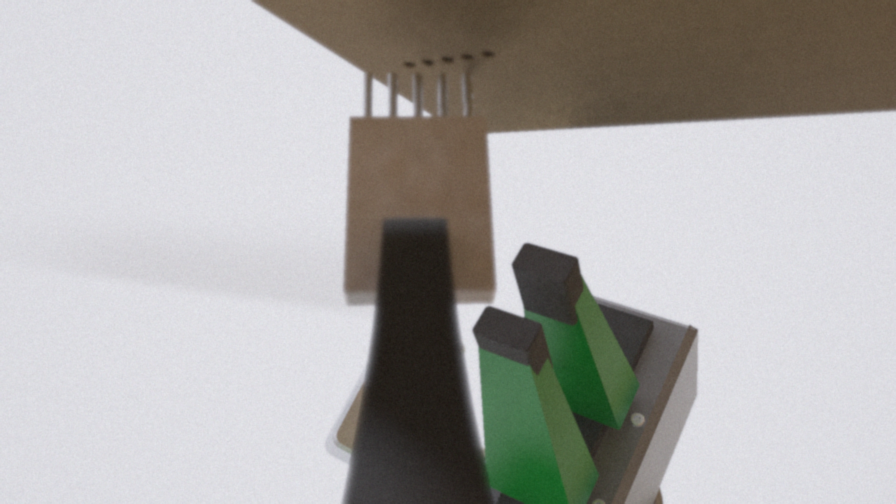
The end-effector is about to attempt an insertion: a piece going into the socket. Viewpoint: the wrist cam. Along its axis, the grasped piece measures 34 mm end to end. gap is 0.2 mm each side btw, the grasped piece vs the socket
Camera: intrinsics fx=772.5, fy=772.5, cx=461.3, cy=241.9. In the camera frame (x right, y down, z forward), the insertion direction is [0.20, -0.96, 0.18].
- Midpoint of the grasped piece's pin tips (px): (417, 75)
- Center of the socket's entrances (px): (447, 60)
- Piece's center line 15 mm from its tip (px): (418, 165)
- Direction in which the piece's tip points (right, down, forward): [-0.03, -0.90, 0.44]
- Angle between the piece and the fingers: 0.0 deg
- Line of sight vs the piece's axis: 51.5 deg
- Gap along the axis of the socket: 1.9 mm
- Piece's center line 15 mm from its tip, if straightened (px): (395, 175)
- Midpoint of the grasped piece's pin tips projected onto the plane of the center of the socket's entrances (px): (420, 63)
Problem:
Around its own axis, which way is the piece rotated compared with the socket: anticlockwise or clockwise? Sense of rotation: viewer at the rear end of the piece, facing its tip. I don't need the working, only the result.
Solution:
Clockwise
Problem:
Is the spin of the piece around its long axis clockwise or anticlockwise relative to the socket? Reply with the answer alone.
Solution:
Clockwise
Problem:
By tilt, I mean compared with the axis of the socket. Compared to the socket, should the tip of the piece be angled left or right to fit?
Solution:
Right.
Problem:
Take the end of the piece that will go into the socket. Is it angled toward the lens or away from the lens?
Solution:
Away from the lens
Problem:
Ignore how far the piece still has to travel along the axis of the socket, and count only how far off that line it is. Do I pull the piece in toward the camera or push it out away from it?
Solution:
Pull it in toward the camera, 3.4 mm.
